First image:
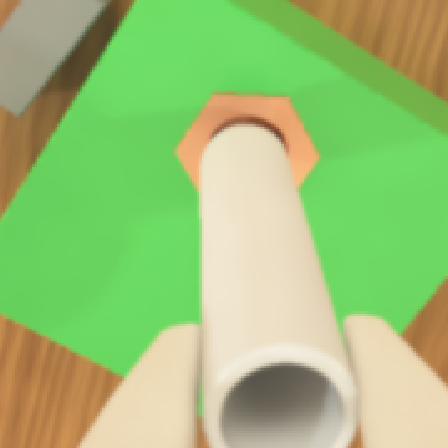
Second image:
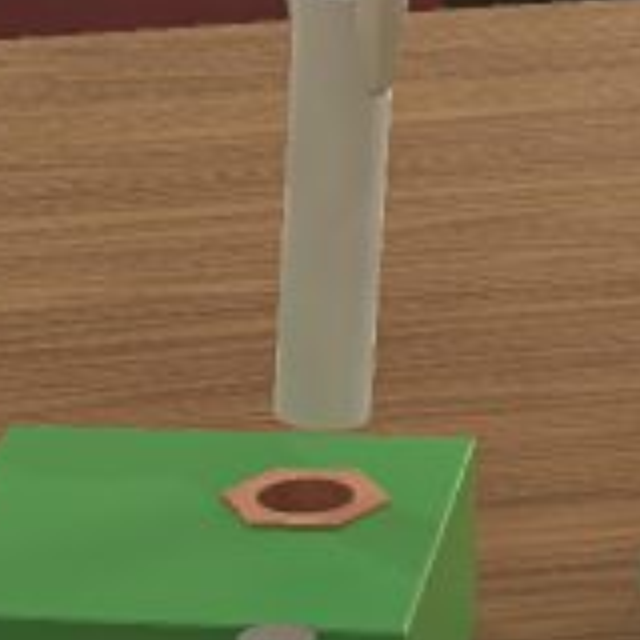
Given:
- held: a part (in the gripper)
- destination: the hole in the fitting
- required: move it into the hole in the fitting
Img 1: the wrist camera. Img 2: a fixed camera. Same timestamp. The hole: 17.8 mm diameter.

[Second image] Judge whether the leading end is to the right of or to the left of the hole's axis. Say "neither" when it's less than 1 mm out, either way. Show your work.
Leading end at (322, 412), hole at (305, 495)
Gap along the axis ≈ 15.0 mm
Pushed straight in, it lands at (324, 491)
Its miss has a component of 18.9 px right
Scale that way ≈ 5.59 px/mm
Offset = 18.9 / 5.59 = 3.4 mm
Answer: Right
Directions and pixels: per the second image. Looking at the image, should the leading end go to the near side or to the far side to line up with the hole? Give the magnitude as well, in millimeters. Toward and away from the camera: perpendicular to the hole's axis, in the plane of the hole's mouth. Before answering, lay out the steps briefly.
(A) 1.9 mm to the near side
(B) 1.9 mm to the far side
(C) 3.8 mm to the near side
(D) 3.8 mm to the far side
The second image: leading end at (322, 412), hole at (305, 495)
The first image: leading end at (244, 167), hole at (247, 154)
Let g be the gap along the axis, d the offset away from the second image's camera, and s the offset to the right in the second image
s ≈ 3.4 mm
In the second image it looks 14.6 mm out along the axis: 0.93 g + 0.36 d = 14.6
In the first image it looks -0.5 mm across the axis (right is positive): -0.93 d + 0.36 s = -0.5
Solving: g = 15.0 mm, d = 1.9 mm
Answer: A
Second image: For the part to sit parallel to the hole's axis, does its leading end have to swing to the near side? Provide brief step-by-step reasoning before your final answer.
If it were straight, the part would be seen about 70° from end-on
It's seen about 69° from end-on
Its rear end leans 70 - 69 = 1° to the near side, so its leading end points to the far side
Answer: Yes
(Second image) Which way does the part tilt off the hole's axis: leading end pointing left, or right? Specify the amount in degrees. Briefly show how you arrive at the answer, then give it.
Leading end at (322, 412)
50 mm back along its center line: (338, 138)
If it were straight, that would be at (313, 135)
The difference has a component of 24.1 px right
At about 5.87 px/mm, that's 24.1 / 5.87 = 4.1 mm
Its rear end leans asin(4.1 / 50) = 5° that way, so its leading end points left
Answer: 5 degrees left
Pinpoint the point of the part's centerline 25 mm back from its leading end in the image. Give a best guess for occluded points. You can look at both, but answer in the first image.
(252, 220)
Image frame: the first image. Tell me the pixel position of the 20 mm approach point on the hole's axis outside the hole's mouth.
(246, 196)
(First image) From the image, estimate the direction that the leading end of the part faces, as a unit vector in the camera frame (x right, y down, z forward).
[-0.09, -0.25, 0.97]
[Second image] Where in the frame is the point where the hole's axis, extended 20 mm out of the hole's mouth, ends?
(302, 389)
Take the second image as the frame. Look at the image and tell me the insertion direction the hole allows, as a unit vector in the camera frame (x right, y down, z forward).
[0.04, 0.91, 0.42]
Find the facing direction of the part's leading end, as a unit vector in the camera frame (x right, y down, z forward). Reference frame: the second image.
[-0.04, 0.89, 0.45]
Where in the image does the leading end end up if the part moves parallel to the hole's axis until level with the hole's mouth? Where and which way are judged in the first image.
(245, 137)
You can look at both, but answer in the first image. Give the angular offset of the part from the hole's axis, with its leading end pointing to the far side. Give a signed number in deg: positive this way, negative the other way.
4
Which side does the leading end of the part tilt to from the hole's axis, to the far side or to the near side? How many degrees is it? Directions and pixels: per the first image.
4 degrees to the far side
